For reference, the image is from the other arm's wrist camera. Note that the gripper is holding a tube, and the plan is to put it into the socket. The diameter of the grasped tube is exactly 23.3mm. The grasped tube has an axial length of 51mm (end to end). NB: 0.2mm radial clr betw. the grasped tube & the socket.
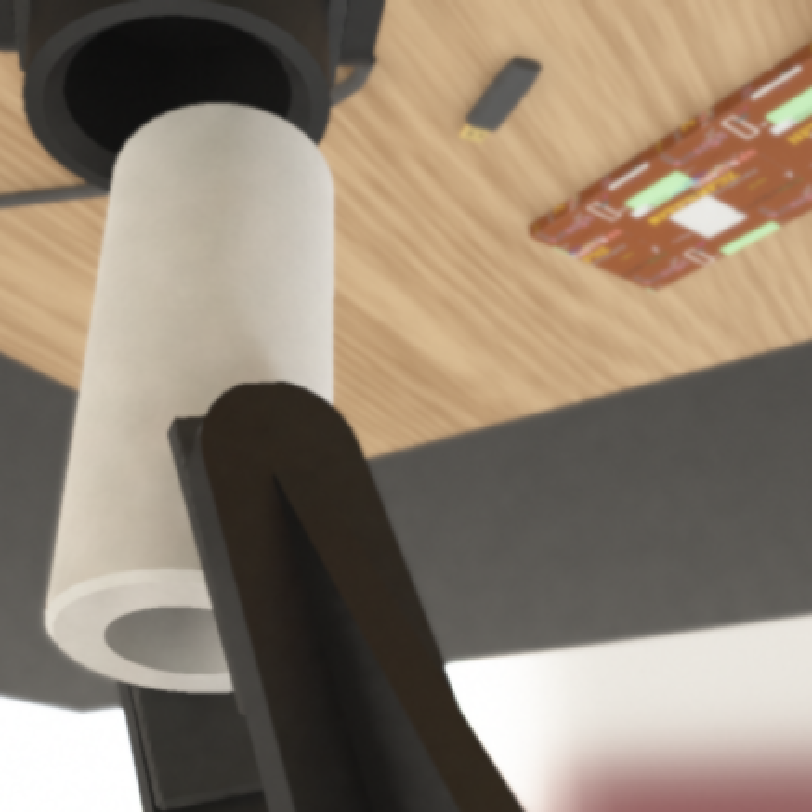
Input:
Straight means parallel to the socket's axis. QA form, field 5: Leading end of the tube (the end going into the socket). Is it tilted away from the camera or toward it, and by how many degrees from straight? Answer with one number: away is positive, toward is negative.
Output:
11°

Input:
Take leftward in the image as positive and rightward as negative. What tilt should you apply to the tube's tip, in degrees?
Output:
3°

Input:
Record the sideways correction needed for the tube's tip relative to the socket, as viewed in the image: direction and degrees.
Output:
Left, 3°

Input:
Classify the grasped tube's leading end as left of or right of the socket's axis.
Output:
Right

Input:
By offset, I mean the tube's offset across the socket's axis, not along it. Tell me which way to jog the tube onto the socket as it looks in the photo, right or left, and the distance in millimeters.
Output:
Left, 4.9 millimeters

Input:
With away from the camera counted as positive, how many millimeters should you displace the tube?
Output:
-5.2 mm

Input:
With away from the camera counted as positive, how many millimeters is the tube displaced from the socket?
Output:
5.2 mm

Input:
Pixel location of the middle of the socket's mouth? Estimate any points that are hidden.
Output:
[177, 114]

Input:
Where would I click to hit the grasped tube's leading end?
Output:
[222, 193]

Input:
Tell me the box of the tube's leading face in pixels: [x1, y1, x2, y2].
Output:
[114, 104, 332, 268]

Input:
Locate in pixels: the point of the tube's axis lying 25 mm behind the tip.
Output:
[208, 382]

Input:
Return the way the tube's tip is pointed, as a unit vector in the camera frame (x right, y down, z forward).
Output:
[0.06, -0.84, 0.54]

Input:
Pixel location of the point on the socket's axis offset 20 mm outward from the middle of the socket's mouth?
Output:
[173, 282]

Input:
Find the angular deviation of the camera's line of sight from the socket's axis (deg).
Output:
51°

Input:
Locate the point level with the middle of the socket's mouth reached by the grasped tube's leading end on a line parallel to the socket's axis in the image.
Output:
[223, 147]

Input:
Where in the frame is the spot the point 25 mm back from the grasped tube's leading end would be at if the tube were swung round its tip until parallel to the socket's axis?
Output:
[221, 408]

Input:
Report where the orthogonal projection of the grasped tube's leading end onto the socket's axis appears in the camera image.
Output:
[176, 161]
